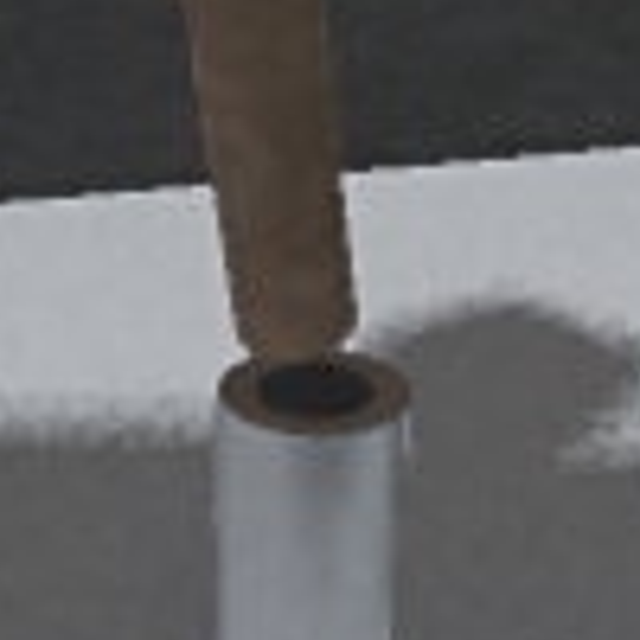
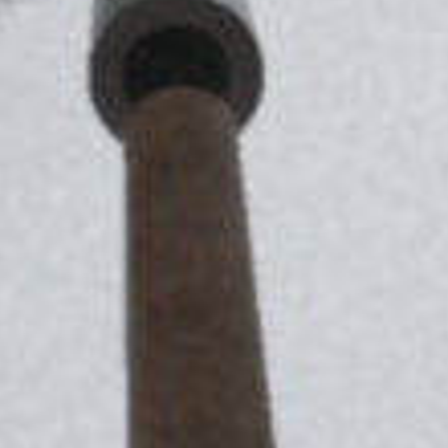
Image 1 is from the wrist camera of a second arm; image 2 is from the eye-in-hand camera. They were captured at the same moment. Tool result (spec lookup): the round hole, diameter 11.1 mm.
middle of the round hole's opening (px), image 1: (314, 390)
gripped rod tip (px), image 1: (297, 330)
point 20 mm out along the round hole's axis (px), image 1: (327, 180)
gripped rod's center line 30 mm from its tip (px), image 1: (255, 23)
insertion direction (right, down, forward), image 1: [0.03, 0.80, 0.60]
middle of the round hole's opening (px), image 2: (176, 78)
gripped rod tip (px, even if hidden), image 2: (180, 132)
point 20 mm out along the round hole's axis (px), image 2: (183, 154)
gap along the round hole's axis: 7 mm
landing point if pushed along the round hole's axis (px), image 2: (177, 106)
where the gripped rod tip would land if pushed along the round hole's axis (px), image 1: (293, 401)

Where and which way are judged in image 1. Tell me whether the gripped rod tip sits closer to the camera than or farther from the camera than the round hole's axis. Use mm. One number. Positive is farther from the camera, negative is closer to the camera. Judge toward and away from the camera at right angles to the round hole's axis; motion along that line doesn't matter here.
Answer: -2

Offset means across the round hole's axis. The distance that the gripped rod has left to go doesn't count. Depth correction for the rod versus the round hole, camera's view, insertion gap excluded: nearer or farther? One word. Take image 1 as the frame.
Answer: farther

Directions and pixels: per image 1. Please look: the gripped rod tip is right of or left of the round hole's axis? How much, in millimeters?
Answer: left, 2 mm

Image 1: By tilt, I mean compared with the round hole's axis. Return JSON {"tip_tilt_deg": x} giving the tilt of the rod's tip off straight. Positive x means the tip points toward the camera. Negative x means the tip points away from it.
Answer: {"tip_tilt_deg": -10}

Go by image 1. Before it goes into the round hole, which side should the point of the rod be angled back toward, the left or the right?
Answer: It should be angled back toward the left.

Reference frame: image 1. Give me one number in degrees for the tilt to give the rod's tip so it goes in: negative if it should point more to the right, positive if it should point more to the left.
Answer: +9°
